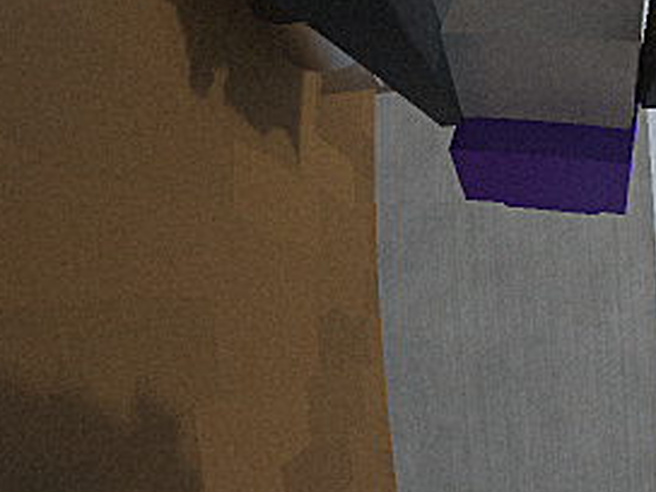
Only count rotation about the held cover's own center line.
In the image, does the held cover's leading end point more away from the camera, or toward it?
away

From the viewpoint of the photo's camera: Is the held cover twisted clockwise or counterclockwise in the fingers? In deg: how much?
13° clockwise

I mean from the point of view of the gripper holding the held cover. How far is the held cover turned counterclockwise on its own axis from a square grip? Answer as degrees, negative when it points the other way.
-13

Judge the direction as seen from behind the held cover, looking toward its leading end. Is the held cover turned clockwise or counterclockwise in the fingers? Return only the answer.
clockwise
